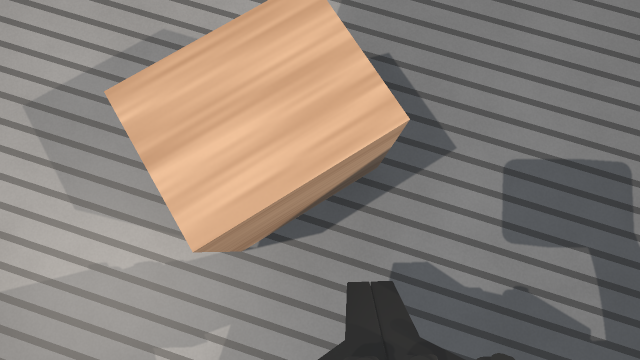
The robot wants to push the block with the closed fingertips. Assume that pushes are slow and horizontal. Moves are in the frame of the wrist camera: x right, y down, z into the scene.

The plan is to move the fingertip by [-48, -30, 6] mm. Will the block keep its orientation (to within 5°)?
No.
